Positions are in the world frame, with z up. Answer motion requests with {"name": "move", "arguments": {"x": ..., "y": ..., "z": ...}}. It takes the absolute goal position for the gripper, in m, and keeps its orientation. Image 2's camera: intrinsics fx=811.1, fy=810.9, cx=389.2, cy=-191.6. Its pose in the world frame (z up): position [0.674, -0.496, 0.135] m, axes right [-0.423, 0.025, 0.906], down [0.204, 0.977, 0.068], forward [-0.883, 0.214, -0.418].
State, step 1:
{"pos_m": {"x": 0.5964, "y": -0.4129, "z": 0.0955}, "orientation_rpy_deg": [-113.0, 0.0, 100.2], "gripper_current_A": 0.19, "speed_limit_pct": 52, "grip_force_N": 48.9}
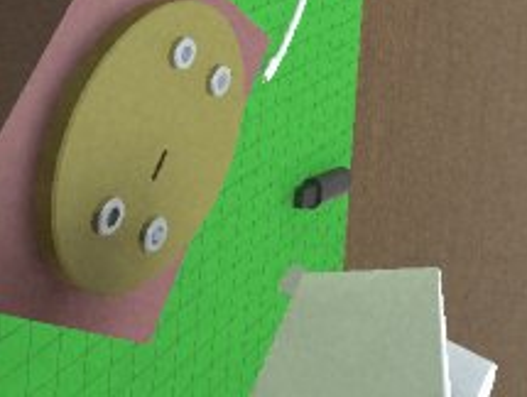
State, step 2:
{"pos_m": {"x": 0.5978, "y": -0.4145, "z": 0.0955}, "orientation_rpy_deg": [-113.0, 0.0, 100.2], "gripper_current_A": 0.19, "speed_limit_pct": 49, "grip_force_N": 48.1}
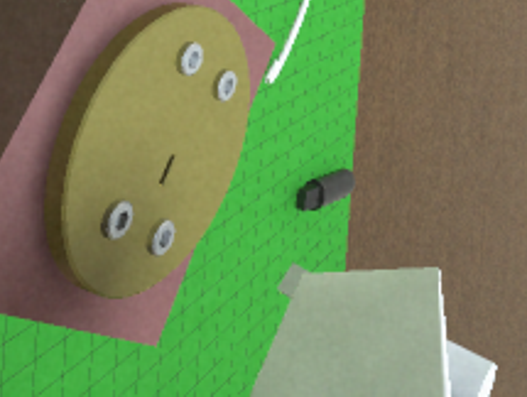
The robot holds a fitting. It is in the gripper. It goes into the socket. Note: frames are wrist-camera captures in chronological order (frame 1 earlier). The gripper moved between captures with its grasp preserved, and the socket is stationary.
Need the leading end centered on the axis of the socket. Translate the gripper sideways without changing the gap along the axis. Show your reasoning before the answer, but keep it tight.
Now at {"x": 0.5978, "y": -0.4145, "z": 0.0955}
Move by {"x": -0.0056, "y": -0.0051, "z": 0.0000}
x: 0.5978 - 0.0056 = 0.5922
y: -0.4145 - 0.0051 = -0.4196
z: 0.0955 + 0.0000 = 0.0955
=> {"name": "move", "arguments": {"x": 0.5922, "y": -0.4196, "z": 0.0955}}

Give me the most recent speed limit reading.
49%

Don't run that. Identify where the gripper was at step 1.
{"x": 0.5964, "y": -0.4129, "z": 0.0955}
